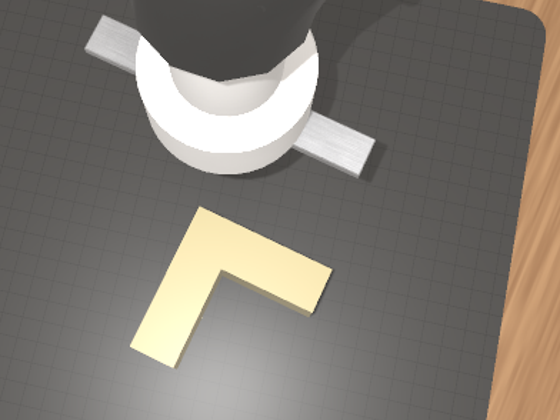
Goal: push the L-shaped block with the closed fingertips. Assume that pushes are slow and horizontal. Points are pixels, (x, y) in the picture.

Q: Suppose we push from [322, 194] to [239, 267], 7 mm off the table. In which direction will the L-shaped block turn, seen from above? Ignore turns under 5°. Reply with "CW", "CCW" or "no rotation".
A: no rotation
